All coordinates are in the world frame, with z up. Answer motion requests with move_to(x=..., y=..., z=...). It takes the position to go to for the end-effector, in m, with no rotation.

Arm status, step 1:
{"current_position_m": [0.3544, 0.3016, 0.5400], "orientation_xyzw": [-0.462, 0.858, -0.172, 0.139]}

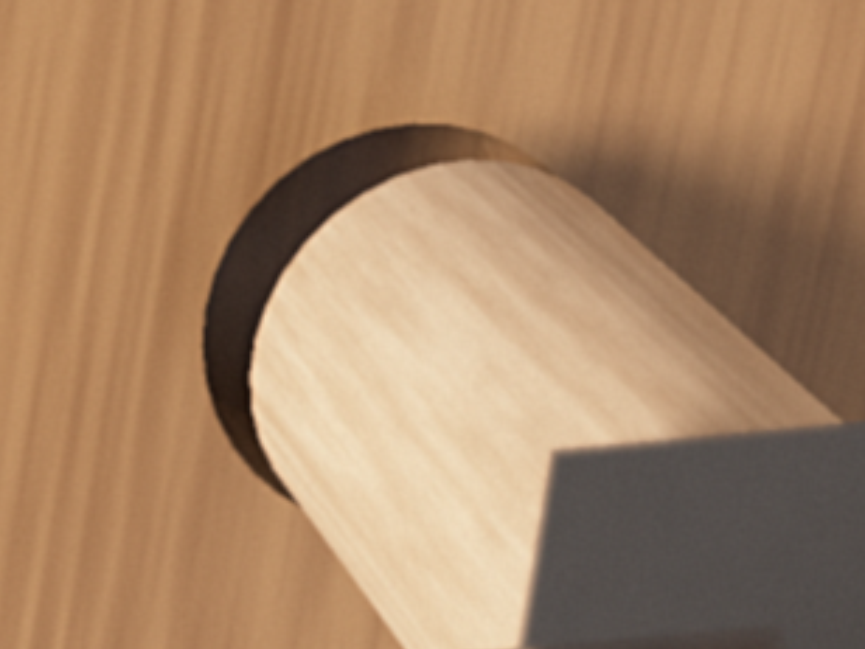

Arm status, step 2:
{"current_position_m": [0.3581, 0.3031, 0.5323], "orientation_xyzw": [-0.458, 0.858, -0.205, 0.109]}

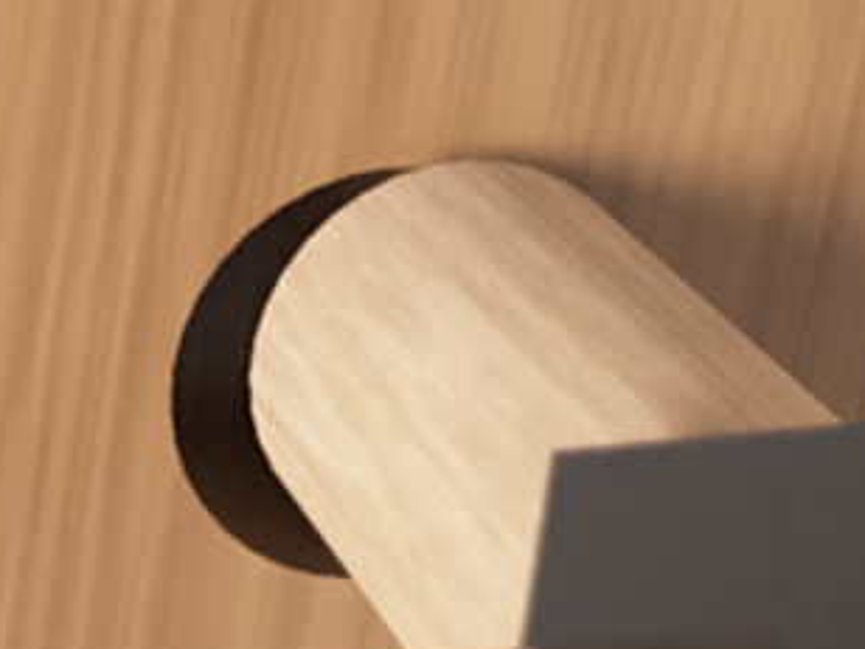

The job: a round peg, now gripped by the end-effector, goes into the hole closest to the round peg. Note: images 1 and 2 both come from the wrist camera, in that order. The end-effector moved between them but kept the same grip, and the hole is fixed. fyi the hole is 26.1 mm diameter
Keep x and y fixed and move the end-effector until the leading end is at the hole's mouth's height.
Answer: move_to(x=0.3581, y=0.3031, z=0.5304)
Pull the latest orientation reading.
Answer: [-0.458, 0.858, -0.205, 0.109]
